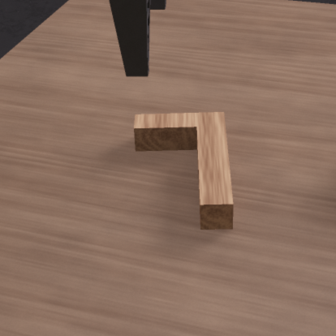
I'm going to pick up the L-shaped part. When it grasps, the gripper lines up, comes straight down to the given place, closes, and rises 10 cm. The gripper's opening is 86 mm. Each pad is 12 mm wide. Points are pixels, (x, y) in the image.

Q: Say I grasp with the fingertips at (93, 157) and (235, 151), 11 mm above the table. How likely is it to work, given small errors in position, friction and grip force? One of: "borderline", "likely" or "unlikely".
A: likely
